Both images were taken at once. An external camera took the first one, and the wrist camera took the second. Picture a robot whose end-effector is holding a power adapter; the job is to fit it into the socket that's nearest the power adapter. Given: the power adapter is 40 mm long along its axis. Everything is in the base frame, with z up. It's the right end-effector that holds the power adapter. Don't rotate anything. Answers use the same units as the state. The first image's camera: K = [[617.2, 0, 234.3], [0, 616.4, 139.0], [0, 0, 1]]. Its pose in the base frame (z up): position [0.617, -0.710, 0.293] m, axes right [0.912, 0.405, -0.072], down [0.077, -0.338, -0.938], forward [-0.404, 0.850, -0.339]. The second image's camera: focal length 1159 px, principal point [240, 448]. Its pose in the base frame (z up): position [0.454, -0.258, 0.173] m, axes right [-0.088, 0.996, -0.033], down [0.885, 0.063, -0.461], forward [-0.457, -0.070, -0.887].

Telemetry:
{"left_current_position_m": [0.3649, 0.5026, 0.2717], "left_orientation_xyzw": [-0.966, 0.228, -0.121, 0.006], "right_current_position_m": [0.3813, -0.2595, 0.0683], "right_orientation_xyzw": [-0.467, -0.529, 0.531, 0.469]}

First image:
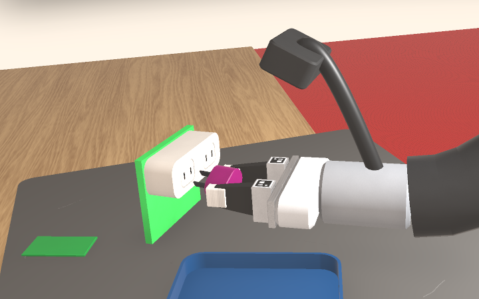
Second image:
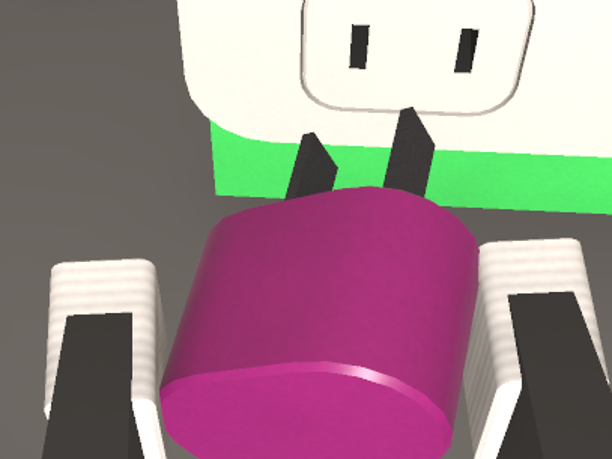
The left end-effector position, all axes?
[0.3649, 0.5026, 0.2717]
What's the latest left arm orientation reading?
[-0.966, 0.228, -0.121, 0.006]
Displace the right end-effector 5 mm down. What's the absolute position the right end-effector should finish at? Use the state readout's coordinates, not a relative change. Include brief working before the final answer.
Now at [0.3813, -0.2595, 0.0683]
Move by [0.0000, 0.0000, -0.0050]
x: 0.3813 + 0.0000 = 0.3813
y: -0.2595 + 0.0000 = -0.2595
z: 0.0683 - 0.0050 = 0.0633
Final answer: [0.3813, -0.2595, 0.0633]
